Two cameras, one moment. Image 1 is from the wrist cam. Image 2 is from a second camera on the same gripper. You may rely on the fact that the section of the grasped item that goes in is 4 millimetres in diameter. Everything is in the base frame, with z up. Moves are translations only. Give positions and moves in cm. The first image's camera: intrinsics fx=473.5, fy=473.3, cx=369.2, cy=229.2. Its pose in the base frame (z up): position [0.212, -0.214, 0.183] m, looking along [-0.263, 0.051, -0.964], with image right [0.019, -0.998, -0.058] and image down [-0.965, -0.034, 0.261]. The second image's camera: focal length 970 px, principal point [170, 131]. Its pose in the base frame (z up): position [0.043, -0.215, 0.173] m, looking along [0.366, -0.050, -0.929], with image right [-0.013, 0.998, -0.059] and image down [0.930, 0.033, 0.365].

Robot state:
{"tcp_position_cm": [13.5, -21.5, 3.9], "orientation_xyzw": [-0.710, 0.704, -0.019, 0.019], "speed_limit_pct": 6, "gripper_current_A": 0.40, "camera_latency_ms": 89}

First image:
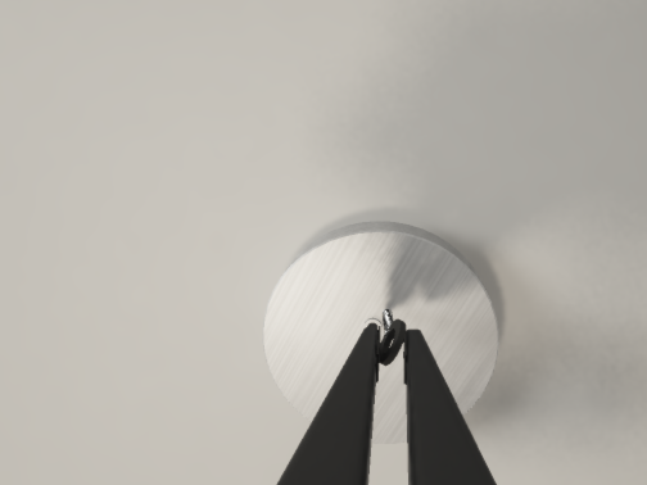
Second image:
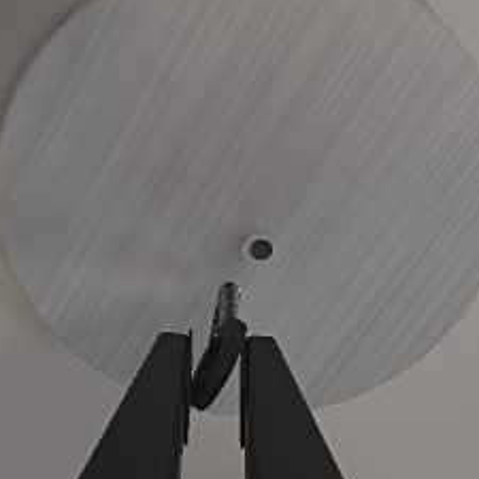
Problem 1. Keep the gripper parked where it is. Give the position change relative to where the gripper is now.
[0.0, 0.0, 0.0]
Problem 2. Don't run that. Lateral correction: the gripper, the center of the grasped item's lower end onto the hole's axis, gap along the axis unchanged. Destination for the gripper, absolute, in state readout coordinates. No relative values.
[12.8, -21.0, 3.9]
